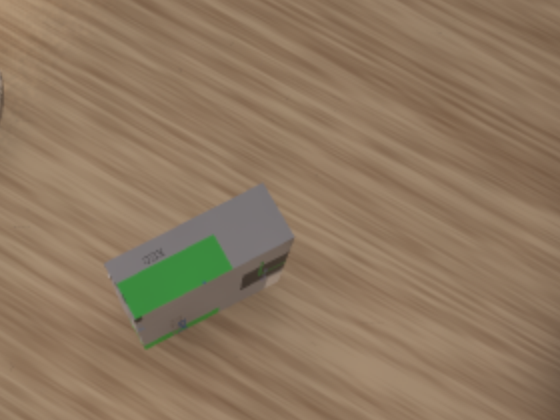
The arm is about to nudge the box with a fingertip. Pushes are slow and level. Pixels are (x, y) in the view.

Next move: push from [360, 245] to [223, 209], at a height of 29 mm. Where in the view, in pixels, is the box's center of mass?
[199, 273]

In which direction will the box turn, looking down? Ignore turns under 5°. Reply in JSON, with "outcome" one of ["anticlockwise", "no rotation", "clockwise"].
{"outcome": "anticlockwise"}
